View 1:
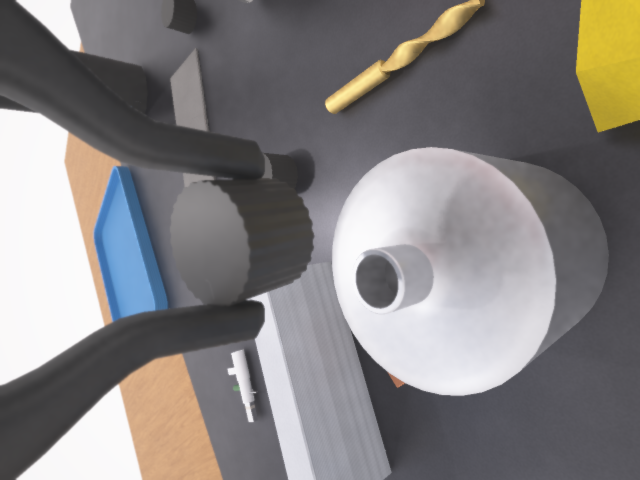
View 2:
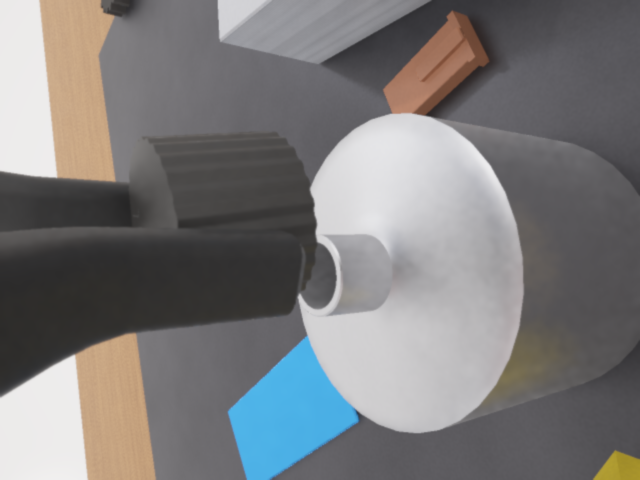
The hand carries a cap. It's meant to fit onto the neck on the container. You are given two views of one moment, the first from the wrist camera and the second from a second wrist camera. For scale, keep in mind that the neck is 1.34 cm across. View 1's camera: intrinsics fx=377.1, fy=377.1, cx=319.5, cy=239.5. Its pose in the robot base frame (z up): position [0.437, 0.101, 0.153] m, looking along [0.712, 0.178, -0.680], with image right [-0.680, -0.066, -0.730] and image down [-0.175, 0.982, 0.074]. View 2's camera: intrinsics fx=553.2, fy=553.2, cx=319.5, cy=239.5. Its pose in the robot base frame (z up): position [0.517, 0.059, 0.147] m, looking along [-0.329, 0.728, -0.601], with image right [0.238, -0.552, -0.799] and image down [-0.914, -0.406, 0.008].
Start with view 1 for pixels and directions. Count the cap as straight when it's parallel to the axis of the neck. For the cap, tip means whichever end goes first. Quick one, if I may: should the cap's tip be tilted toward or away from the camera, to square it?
Toward
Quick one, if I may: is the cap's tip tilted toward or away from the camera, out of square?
Away
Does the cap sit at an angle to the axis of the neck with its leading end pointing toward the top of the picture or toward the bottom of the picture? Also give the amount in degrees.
up, 5.8°
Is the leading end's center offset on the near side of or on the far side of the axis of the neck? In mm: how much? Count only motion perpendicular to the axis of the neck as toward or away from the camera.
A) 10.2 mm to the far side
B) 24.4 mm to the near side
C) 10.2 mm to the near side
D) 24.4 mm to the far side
A
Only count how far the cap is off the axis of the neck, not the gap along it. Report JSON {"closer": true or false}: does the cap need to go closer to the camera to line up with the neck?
{"closer": true}
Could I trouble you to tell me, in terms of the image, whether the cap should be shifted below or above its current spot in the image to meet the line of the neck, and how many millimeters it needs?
Below, 12.5 mm
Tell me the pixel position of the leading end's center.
[271, 232]
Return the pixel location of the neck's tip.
[375, 281]
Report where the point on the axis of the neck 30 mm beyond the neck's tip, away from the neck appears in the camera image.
[247, 312]
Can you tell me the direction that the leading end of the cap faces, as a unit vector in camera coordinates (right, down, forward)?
[0.61, -0.15, 0.78]
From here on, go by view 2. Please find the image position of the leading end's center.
[274, 216]
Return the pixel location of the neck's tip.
[315, 275]
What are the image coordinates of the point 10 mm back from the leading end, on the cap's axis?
[196, 226]
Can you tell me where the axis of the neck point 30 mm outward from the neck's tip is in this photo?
[128, 286]
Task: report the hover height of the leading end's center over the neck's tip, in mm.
16.3 mm
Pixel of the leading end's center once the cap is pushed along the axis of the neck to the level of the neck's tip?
[371, 218]
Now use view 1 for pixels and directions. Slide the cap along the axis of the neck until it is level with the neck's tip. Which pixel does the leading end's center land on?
[331, 228]
